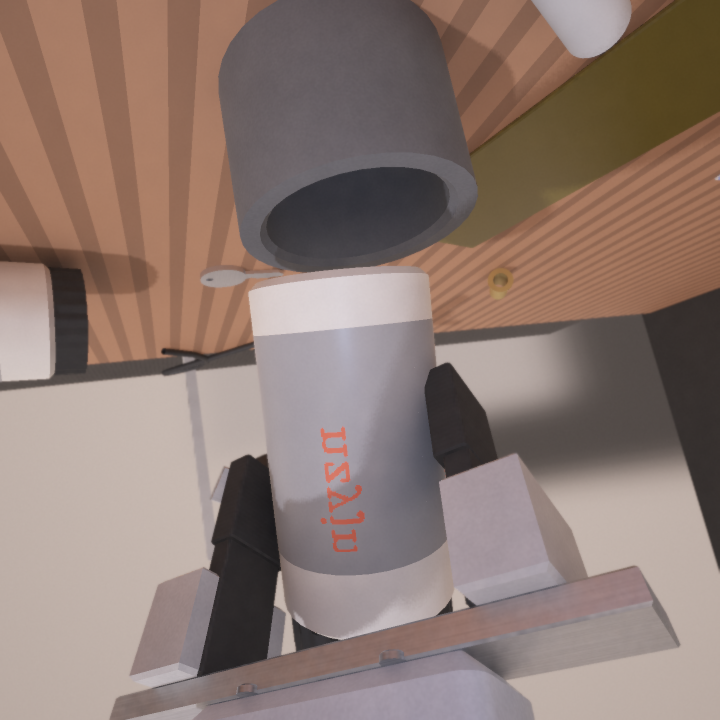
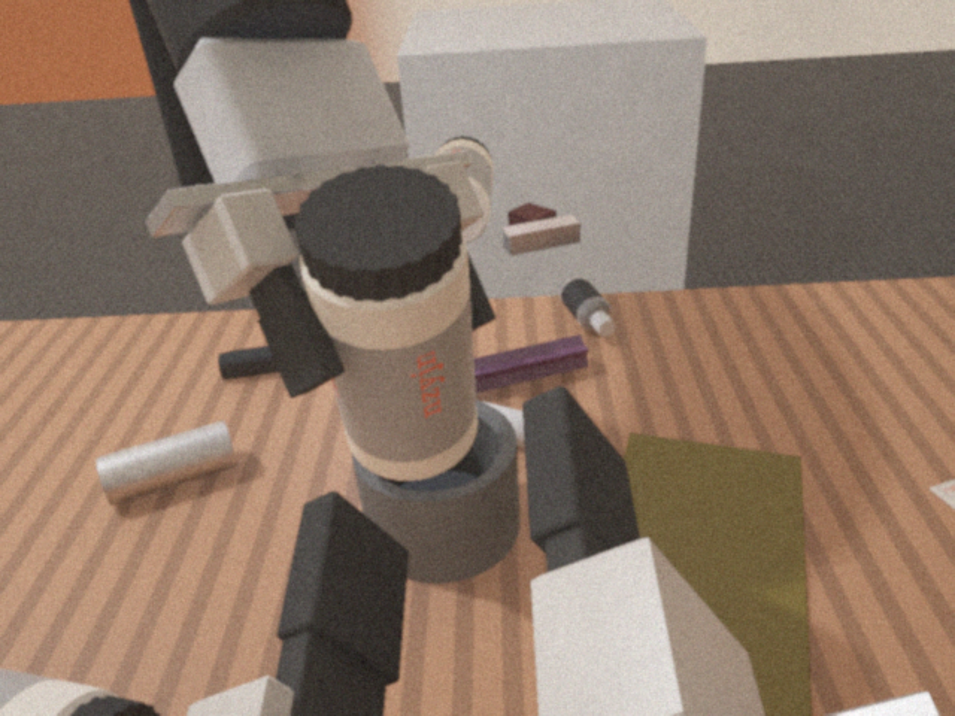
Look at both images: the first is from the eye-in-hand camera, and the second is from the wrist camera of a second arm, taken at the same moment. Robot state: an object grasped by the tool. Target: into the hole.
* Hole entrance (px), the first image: (360, 226)
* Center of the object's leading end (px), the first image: (338, 277)
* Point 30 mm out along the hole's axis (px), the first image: (379, 326)
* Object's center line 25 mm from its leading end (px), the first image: (347, 365)
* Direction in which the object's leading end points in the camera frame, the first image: [-0.10, -0.99, -0.09]
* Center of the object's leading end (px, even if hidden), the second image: (412, 427)
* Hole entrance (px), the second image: (434, 443)
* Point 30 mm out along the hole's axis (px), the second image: (427, 382)
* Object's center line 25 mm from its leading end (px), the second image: (406, 387)
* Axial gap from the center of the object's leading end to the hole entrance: 13.1 mm
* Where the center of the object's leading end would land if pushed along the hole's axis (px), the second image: (415, 453)
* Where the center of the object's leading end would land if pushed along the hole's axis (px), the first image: (330, 235)
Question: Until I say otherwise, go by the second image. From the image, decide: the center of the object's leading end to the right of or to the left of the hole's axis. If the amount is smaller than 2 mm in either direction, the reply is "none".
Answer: Left
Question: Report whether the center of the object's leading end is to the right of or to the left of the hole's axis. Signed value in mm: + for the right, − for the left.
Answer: -7.8
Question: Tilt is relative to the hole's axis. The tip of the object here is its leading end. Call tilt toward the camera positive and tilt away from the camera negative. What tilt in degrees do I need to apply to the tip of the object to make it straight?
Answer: +16°
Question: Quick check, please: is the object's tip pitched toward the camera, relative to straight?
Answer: No
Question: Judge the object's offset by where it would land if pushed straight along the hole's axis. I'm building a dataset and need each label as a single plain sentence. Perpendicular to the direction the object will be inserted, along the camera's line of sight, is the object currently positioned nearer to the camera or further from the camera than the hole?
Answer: It is positioned nearer to the camera.
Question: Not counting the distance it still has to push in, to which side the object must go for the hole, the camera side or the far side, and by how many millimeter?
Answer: To the far side, 4.6 mm.
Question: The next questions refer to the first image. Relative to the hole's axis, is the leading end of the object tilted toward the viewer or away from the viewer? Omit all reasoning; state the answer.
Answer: Toward
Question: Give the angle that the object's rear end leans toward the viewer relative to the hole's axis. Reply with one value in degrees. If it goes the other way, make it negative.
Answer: -15
